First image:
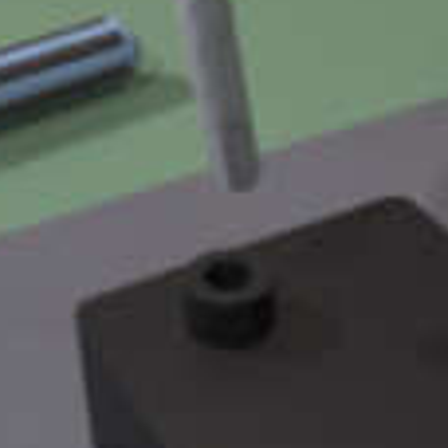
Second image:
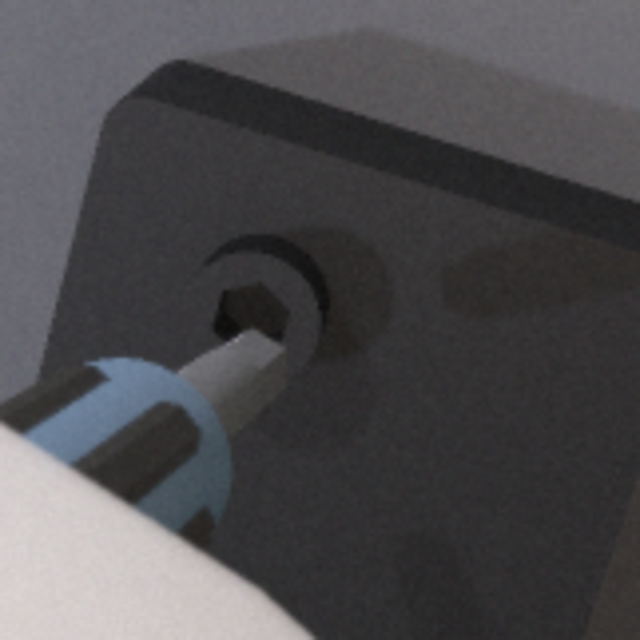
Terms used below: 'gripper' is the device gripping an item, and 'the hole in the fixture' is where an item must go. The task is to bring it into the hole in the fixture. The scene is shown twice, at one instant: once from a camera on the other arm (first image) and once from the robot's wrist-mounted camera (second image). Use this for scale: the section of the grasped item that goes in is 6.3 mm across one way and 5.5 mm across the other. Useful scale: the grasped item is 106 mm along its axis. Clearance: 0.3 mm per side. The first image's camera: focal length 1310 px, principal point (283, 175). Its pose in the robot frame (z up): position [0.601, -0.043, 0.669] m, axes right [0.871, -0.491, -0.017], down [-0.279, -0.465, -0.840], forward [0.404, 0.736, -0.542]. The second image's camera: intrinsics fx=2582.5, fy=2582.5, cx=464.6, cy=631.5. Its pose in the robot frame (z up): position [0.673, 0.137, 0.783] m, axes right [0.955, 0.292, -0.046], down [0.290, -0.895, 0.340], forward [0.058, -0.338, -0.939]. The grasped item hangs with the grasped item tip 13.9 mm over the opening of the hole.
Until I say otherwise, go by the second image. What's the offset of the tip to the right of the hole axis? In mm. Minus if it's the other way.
2.0

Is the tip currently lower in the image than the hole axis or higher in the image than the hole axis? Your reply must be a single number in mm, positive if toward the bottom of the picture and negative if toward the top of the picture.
0.5

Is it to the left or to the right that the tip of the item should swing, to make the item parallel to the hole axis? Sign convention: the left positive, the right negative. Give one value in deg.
6

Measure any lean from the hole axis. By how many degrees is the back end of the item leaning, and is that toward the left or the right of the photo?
6°, toward the left.

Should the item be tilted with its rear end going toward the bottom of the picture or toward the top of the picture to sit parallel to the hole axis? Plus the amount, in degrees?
4 degrees down

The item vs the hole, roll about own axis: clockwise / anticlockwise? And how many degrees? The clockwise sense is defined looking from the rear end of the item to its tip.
17 degrees anticlockwise

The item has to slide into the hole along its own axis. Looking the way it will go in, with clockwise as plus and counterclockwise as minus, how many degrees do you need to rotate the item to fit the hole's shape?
+17°
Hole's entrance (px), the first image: (227, 275)
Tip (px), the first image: (237, 181)
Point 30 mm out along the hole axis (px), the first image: (217, 71)
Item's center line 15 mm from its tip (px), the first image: (218, 77)
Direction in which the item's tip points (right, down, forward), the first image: [0.14, 0.82, 0.56]
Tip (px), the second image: (254, 366)
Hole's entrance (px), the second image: (251, 320)
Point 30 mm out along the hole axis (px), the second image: (201, 411)
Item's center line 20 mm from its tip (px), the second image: (193, 413)
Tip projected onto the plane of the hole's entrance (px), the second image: (274, 327)
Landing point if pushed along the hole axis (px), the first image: (241, 270)

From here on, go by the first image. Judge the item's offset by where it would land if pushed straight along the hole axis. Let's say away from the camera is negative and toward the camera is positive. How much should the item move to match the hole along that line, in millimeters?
+0.9 mm

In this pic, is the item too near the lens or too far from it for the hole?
Too far
